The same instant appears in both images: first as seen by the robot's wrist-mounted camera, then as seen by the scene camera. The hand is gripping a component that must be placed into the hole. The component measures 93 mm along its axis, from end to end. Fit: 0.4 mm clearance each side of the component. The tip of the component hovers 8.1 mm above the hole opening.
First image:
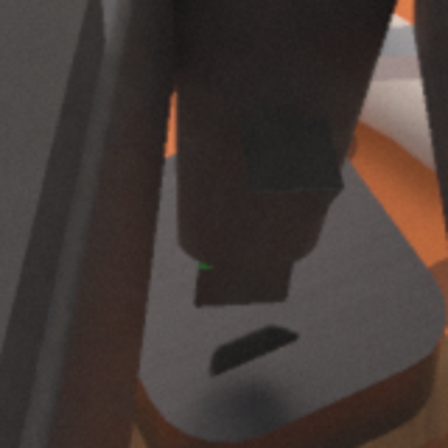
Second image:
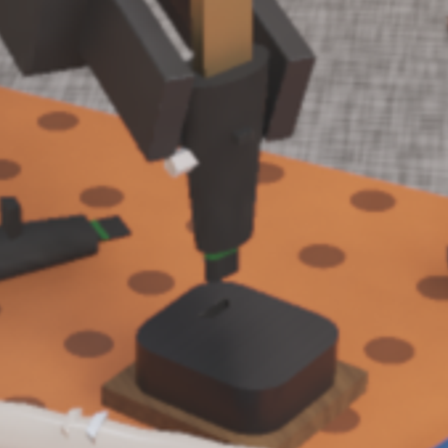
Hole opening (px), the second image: (216, 308)
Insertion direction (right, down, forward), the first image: [-0.03, 0.74, 0.67]
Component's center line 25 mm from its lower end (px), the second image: (223, 175)
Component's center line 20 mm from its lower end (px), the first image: (260, 157)
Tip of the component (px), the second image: (224, 275)
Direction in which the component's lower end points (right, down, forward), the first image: [-0.11, 0.77, 0.63]
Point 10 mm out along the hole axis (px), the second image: (218, 268)
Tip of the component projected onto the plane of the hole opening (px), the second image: (223, 308)
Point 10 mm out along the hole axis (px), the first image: (252, 288)

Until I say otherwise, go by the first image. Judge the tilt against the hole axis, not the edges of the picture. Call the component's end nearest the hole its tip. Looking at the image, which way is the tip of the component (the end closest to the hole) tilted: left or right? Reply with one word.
left
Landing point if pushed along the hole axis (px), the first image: (237, 344)

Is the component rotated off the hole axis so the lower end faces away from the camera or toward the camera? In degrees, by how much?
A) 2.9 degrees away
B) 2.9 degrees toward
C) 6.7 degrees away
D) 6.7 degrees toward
B
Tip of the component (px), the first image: (238, 297)

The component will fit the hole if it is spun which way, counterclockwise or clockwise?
counterclockwise

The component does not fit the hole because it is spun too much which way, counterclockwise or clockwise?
clockwise
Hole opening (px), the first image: (250, 346)
